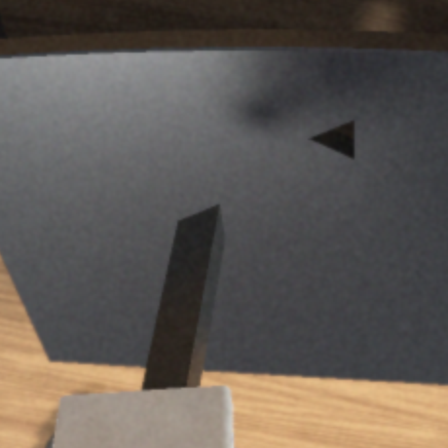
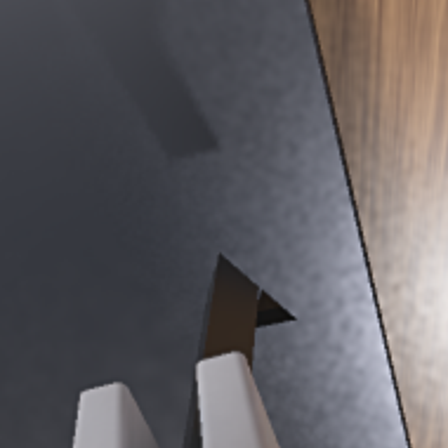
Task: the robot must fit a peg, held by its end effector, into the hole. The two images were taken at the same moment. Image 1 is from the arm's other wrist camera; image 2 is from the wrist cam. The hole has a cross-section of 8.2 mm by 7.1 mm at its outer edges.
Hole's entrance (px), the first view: (338, 139)
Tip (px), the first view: (207, 221)
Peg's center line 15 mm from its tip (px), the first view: (191, 304)
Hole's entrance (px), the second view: (269, 312)
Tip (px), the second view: (228, 279)
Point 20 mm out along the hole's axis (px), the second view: (265, 389)
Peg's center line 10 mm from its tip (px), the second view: (222, 320)
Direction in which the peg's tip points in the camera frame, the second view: [0.06, -0.63, 0.77]
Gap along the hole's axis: 18 mm
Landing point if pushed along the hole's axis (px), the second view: (235, 217)
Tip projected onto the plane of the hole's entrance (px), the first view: (223, 140)
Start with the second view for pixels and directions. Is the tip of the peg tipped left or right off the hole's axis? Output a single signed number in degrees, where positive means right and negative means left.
0
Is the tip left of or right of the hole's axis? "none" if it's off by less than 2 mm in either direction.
Left
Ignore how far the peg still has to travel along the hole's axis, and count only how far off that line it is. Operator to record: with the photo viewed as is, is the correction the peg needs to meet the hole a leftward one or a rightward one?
Rightward
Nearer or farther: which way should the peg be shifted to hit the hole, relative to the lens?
Farther
